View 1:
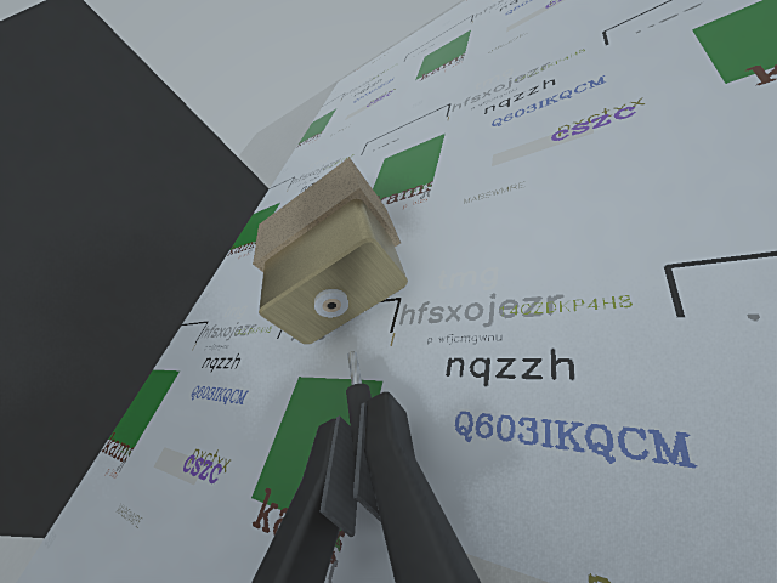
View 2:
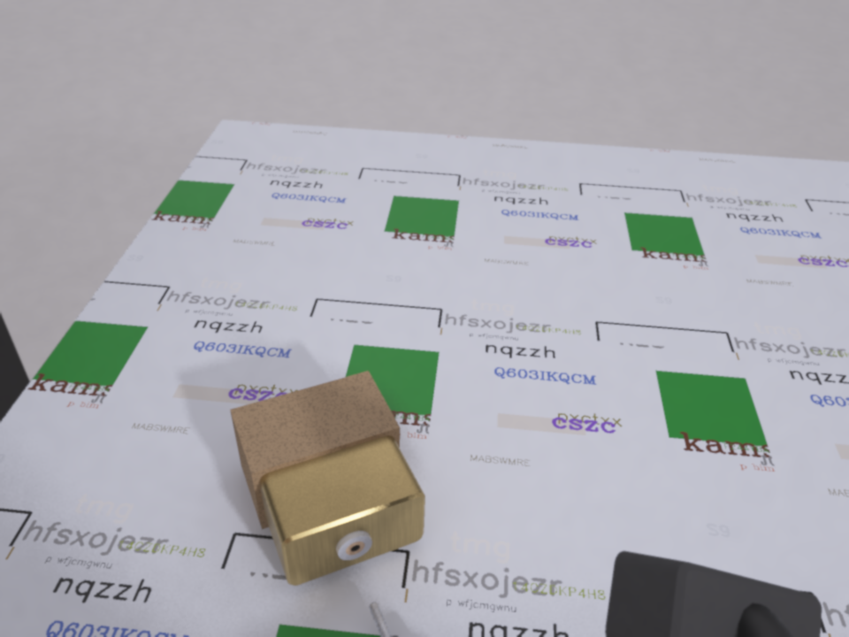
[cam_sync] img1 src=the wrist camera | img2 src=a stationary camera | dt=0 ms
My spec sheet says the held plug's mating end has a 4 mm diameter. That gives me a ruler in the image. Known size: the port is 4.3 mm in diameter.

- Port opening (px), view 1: (331, 305)
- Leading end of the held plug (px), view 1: (351, 353)
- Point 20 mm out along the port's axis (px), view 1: (335, 339)
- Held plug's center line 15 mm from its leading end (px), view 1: (356, 383)
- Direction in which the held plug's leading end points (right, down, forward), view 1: [-0.20, -0.66, 0.73]
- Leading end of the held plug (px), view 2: (372, 604)
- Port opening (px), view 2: (355, 548)
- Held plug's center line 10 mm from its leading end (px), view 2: (381, 625)
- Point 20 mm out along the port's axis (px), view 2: (372, 587)
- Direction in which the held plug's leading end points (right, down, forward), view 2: [-0.41, -0.58, 0.70]
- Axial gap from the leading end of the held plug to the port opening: 2.1 cm
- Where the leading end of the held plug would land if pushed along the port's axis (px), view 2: (355, 563)
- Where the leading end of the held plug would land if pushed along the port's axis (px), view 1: (346, 318)
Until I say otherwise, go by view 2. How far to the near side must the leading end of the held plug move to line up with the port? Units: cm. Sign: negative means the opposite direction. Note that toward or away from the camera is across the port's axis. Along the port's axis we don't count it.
1.1
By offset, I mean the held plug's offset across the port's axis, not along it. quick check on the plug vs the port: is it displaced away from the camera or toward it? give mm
away from the camera, 11 mm
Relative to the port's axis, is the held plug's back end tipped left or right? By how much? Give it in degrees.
0 deg
